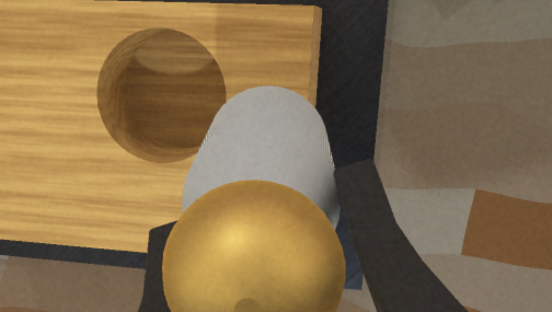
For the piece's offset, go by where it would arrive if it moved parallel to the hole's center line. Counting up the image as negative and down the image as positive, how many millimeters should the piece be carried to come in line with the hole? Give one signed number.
-8 mm

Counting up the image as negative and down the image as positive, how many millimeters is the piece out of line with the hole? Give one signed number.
+8 mm

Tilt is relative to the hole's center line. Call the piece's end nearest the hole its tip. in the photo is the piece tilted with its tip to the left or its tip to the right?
left

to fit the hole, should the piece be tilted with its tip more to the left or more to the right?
right

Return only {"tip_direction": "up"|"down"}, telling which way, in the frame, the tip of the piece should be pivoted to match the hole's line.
{"tip_direction": "down"}

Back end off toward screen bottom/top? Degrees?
Toward screen bottom, 4°

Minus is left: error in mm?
26 mm

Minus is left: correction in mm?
-26 mm

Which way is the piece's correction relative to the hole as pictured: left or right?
Left
